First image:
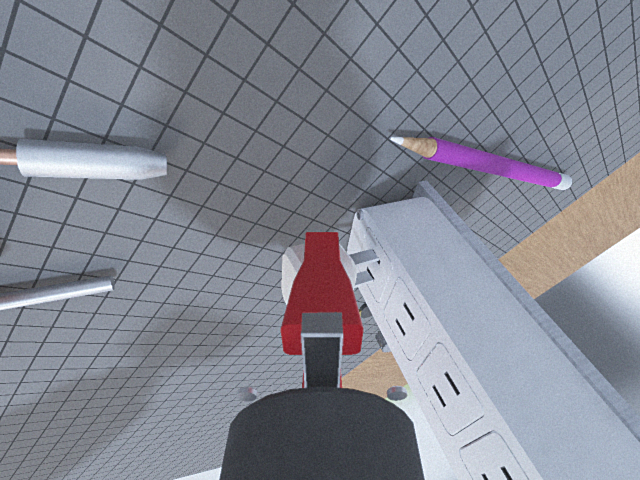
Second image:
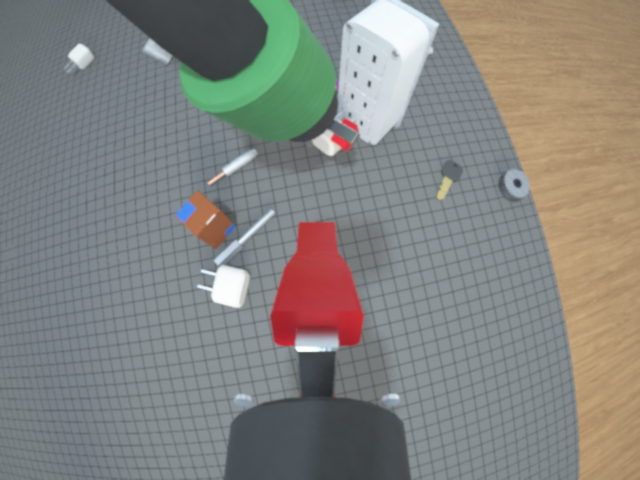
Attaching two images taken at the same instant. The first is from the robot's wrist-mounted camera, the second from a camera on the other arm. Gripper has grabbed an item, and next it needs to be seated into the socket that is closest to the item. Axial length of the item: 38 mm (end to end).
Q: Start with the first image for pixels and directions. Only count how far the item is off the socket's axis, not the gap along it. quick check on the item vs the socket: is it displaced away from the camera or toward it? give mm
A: toward the camera, 5 mm
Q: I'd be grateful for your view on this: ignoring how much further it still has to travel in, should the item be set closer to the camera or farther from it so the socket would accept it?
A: farther
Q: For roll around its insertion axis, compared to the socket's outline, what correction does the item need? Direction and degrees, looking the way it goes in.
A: Clockwise 9°
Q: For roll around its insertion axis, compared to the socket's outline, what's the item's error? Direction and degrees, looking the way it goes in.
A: Counterclockwise 9°
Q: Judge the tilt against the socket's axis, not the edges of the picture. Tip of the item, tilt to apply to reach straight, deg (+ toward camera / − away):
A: 6°
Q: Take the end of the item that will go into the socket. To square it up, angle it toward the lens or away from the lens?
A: Toward the lens
